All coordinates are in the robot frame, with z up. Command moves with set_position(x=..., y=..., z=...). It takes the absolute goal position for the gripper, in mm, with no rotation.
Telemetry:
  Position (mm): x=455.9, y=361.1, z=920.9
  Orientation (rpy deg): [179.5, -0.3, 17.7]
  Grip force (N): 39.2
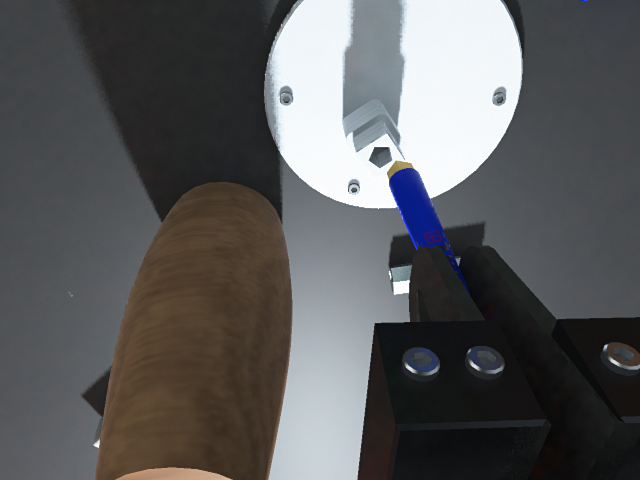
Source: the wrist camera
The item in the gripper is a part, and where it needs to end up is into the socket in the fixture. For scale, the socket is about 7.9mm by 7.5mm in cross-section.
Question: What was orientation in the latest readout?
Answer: [179.5, -0.3, 17.7]

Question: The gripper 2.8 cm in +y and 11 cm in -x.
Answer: set_position(x=345.9, y=389.1, z=920.9)

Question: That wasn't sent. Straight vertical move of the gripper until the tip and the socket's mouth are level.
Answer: set_position(x=455.9, y=361.1, z=901.4)
